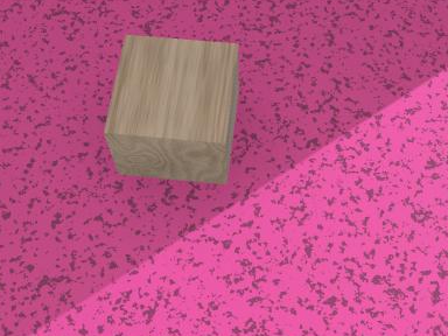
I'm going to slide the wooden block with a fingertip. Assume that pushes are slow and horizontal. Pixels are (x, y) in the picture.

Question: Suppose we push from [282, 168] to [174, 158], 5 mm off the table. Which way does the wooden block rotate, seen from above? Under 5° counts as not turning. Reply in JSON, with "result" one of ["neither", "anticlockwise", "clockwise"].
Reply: {"result": "clockwise"}
